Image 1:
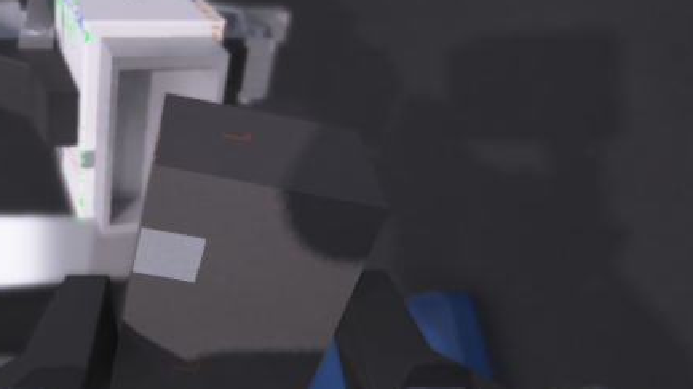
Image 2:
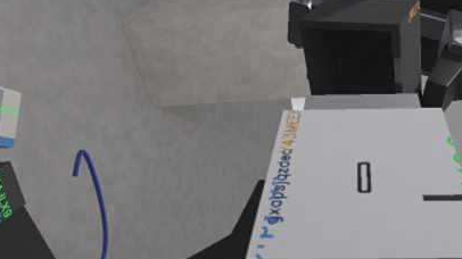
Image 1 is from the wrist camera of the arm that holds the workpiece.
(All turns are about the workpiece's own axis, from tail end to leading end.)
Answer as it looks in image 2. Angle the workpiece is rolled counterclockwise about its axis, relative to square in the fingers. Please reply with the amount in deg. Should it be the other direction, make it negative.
+14

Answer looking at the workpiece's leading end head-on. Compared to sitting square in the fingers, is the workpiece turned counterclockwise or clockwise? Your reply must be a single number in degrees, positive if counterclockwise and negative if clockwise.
+14
